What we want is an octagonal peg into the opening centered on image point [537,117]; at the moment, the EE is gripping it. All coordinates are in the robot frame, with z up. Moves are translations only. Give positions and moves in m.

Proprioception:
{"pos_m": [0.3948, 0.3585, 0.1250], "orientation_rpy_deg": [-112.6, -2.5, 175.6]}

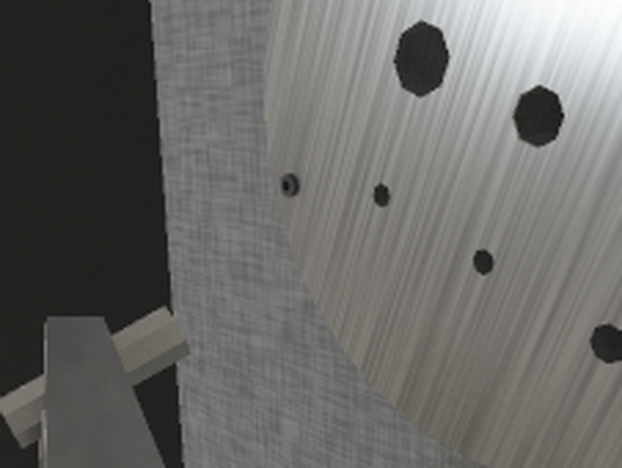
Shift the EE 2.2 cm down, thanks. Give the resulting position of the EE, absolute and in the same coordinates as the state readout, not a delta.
[0.3948, 0.3585, 0.1030]
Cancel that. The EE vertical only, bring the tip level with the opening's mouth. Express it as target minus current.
[0.0000, 0.0000, -0.0781]
